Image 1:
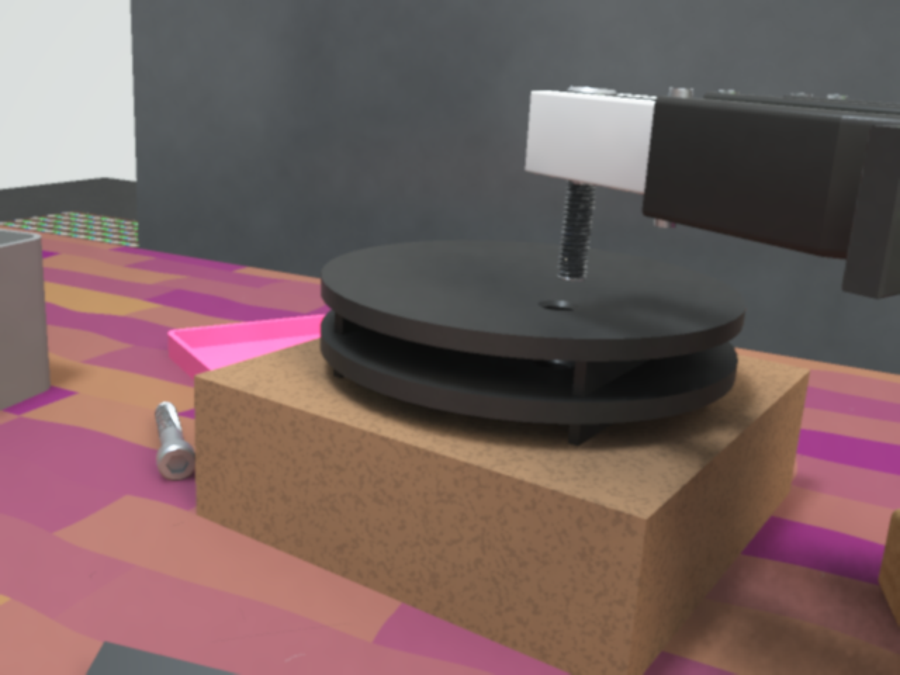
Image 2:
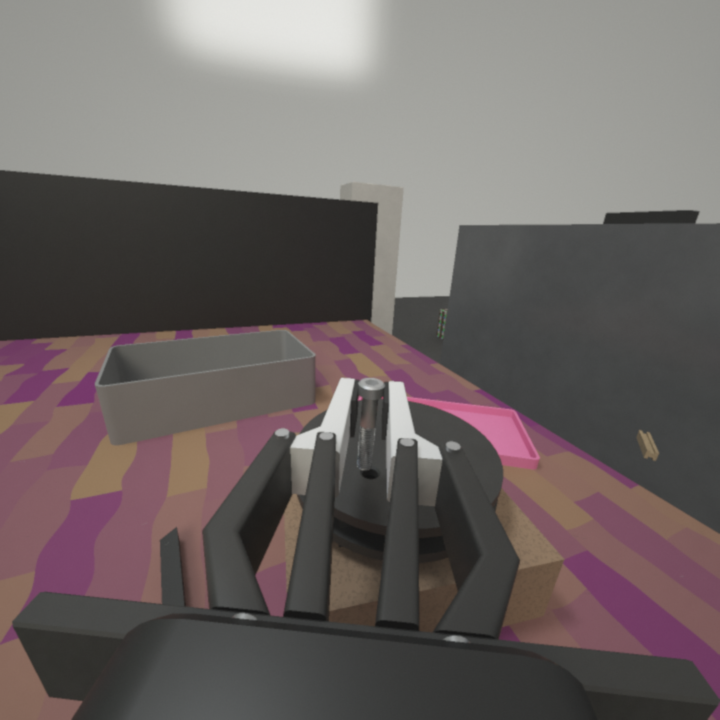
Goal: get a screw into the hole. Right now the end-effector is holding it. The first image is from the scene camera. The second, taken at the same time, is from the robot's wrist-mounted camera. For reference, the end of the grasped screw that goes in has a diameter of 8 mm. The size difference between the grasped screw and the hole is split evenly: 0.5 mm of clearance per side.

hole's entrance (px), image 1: (558, 305)
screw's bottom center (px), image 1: (571, 278)
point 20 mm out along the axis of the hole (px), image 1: (565, 232)
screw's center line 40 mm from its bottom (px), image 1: (588, 121)
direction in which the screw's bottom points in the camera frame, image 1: [-0.08, 0.96, 0.26]
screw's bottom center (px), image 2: (364, 465)
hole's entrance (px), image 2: (370, 472)
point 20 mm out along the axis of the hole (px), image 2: (372, 441)
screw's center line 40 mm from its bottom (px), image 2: (370, 397)
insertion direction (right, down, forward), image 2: [-0.04, 0.93, 0.36]
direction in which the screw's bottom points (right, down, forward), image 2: [-0.07, 0.93, 0.36]
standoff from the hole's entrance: 9 mm
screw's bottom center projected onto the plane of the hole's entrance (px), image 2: (363, 480)
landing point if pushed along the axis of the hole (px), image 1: (567, 313)
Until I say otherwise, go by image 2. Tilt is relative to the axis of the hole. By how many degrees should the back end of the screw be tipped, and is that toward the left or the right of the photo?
2°, toward the left.
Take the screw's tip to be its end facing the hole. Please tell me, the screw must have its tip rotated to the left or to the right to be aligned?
To the right.
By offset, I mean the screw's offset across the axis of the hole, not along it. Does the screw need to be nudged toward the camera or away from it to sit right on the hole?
Away from it
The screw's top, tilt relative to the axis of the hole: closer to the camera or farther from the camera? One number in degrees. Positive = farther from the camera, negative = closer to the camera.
0
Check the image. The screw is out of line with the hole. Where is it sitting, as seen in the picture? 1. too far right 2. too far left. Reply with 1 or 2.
2
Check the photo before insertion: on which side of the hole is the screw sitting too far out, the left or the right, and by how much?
The left, 3 mm
